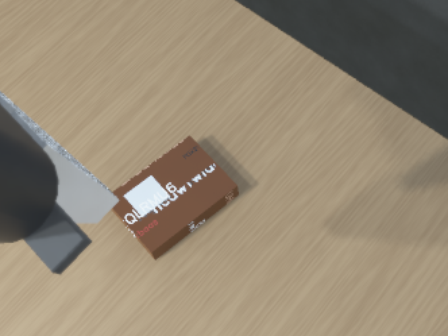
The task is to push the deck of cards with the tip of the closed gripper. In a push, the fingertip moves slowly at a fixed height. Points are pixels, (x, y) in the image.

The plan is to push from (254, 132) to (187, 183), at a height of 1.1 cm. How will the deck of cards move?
It slides along with almost no turn.
